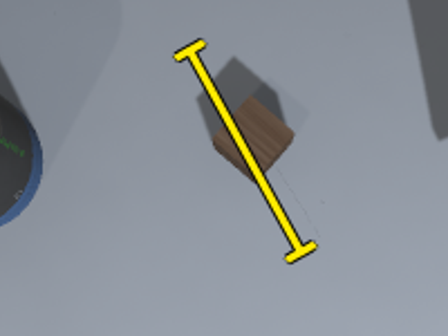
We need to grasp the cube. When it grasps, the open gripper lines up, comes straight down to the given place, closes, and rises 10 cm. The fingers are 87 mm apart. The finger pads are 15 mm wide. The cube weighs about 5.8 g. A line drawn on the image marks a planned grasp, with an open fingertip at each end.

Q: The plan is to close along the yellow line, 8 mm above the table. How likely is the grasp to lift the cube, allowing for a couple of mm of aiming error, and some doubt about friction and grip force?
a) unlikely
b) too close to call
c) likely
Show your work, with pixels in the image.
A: Open fingertips: [189, 50] and [300, 252]
Way in: clear.
The fingers overlap it by 14 mm from their tips.
Width at the pads: 25 mm
Once gripped, the pads press on it head-on.
Weight: about 5.8 g
Center of mass: [253, 141], 5 mm horizontally from the middle of where it's gripped
The pads can hold that.
Answer: c
